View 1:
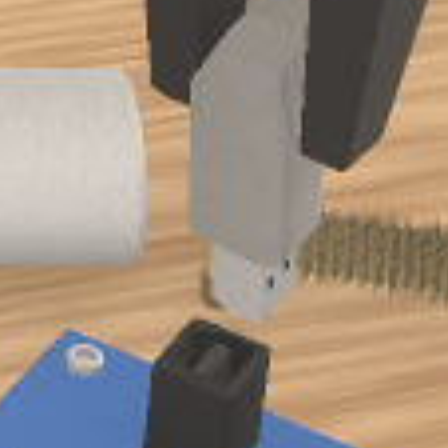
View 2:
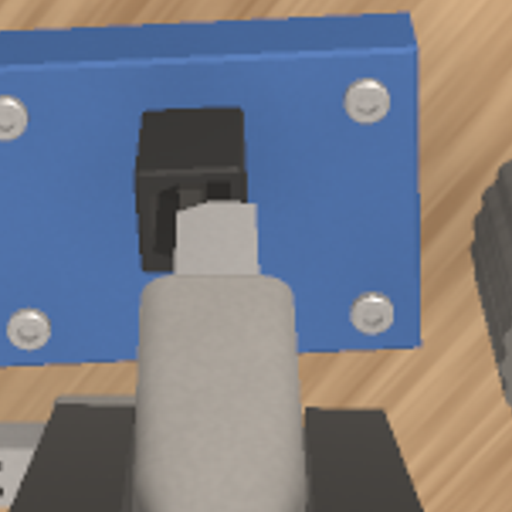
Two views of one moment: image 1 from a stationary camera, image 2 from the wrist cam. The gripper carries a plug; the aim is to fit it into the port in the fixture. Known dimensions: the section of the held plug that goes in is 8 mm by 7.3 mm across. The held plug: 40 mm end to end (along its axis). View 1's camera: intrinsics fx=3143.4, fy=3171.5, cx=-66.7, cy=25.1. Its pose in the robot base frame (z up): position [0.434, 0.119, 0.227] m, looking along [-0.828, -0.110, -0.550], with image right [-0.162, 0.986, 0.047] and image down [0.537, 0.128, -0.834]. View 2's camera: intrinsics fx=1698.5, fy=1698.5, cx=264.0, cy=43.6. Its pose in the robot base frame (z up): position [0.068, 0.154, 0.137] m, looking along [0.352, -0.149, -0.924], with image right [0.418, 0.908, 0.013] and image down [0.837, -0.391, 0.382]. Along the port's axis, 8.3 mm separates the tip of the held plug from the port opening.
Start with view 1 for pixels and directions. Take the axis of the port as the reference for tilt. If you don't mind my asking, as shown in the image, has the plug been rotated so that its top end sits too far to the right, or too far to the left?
Its top end sits 3° too far to the left.

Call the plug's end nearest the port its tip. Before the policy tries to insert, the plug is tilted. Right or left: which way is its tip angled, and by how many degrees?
Right, 3 degrees

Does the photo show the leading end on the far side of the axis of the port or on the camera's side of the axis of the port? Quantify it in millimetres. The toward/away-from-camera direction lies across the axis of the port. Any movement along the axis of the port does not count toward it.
1.9 mm to the far side

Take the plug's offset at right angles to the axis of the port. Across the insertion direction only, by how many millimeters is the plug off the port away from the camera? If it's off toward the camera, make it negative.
+1.9 mm

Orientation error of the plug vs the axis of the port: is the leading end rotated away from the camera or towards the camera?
Away

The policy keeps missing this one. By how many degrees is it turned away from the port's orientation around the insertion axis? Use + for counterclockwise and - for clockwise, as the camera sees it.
-4°

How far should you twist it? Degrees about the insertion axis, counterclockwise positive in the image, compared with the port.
+4

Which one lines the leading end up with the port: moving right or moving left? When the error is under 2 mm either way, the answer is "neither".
Left

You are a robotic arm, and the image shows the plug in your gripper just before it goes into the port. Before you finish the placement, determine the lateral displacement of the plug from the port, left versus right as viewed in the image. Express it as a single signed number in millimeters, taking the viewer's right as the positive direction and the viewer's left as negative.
+3.6 mm
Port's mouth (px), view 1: (212, 354)
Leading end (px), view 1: (250, 293)
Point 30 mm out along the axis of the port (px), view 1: (237, 148)
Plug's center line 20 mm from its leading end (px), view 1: (255, 173)
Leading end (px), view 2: (215, 234)
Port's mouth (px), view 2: (191, 222)
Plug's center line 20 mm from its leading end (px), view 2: (217, 387)
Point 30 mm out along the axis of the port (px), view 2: (181, 397)
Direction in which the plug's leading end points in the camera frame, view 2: [-0.03, -0.54, 0.84]
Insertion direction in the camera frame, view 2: [-0.01, -0.38, 0.92]
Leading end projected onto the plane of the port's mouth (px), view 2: (216, 193)
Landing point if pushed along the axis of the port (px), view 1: (243, 348)

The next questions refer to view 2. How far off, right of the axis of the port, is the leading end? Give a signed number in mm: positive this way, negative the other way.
+2.3
